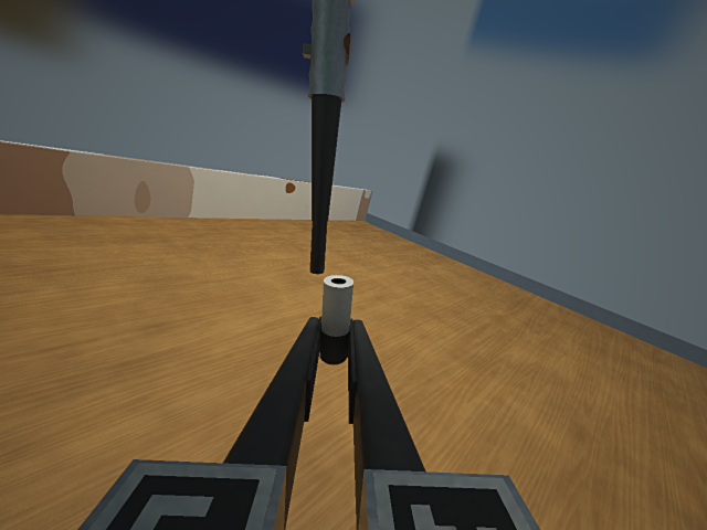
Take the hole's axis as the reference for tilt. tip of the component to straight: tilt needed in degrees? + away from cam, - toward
+4.1°
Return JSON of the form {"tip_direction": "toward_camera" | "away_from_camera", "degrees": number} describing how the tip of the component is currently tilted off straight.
{"tip_direction": "toward_camera", "degrees": 4.1}
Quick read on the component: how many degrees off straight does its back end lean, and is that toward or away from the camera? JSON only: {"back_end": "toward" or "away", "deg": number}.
{"back_end": "away", "deg": 4.1}
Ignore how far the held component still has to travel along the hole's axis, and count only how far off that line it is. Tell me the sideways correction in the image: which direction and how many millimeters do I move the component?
Right, 5.7 mm
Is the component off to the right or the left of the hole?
It's off to the left.
